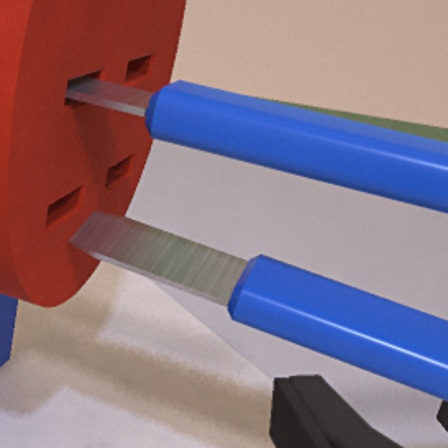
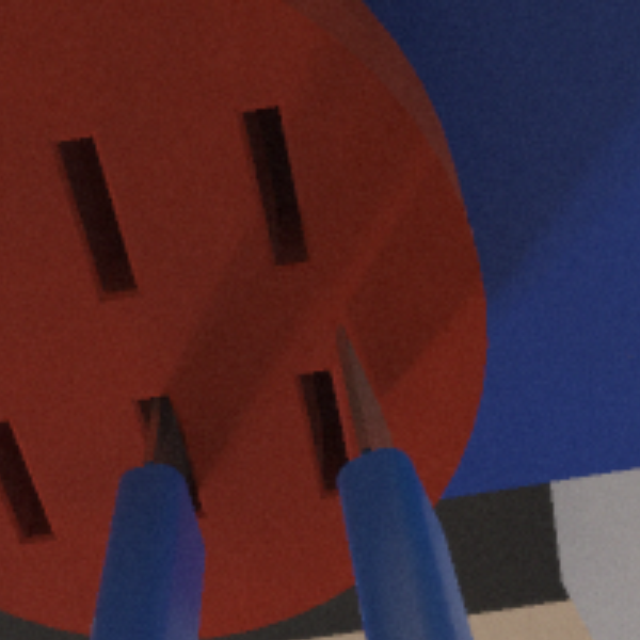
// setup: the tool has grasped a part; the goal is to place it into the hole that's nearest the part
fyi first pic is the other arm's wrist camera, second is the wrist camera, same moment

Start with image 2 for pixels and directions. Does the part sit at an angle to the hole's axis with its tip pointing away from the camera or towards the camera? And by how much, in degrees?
0°
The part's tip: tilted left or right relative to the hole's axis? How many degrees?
left, 4°
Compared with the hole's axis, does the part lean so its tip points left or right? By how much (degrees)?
left, 4°
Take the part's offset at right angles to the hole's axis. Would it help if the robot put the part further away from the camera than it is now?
Yes
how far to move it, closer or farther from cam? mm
farther, 12.5 mm
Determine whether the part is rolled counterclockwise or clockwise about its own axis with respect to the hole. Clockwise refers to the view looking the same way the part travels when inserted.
counterclockwise
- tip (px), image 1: (81, 226)
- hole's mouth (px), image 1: (65, 207)
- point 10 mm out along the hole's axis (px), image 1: (106, 219)
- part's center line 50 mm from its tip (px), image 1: (275, 297)
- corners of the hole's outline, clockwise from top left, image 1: (49, 208), (84, 186), (80, 207), (45, 231)
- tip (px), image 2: (359, 367)
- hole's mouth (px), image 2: (327, 435)
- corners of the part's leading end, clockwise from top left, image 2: (337, 325), (341, 323), (379, 406), (375, 408)
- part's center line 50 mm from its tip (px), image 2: (399, 540)
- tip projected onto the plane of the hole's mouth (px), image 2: (358, 364)
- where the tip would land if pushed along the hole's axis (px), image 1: (78, 225)
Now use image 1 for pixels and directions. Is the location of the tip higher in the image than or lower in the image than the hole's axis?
lower
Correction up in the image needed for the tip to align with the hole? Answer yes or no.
yes
